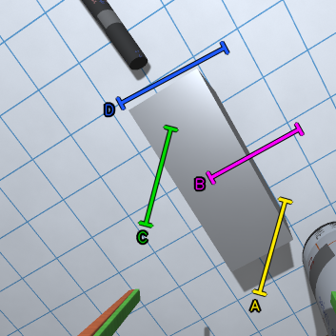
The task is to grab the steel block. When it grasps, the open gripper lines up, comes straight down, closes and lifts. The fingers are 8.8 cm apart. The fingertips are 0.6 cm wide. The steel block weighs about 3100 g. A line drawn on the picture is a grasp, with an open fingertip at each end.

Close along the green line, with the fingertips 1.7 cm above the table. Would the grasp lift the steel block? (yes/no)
no
